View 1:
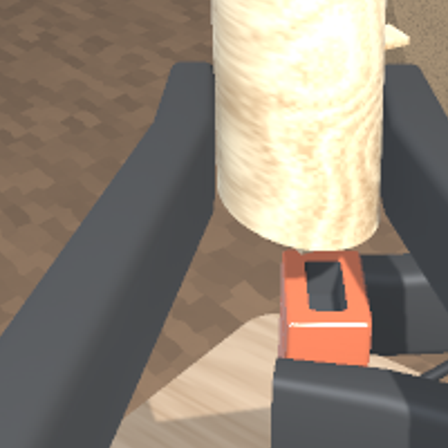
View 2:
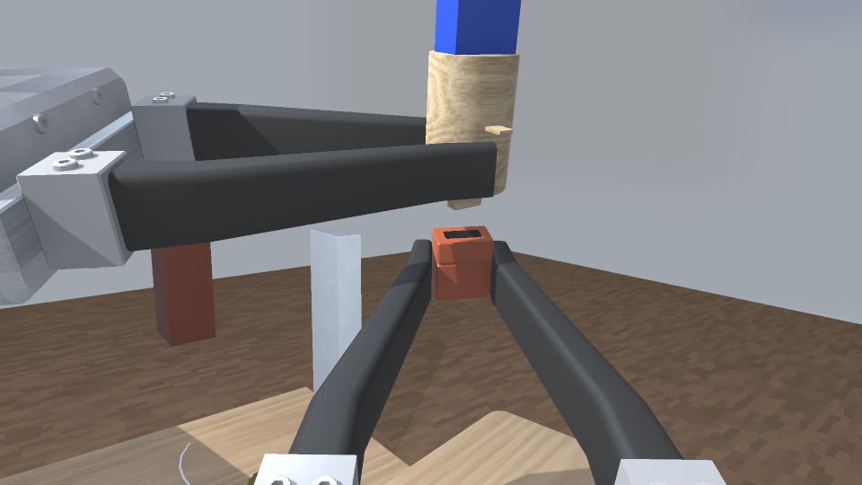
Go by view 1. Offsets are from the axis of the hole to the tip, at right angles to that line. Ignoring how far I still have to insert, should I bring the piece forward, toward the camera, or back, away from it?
I should bring it forward.
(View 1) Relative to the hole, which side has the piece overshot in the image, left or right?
Left
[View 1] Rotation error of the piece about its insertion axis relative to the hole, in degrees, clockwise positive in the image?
-26
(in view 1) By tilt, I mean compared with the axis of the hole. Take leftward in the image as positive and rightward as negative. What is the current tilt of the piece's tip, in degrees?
-2°
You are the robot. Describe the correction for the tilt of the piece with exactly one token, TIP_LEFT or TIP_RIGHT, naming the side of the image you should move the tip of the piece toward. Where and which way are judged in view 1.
TIP_LEFT
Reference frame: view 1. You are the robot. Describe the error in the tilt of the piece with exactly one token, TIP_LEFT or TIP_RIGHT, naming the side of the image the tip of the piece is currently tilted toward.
TIP_RIGHT
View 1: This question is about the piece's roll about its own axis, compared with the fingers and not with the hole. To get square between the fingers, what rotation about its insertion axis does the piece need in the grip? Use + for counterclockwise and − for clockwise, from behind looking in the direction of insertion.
-26°
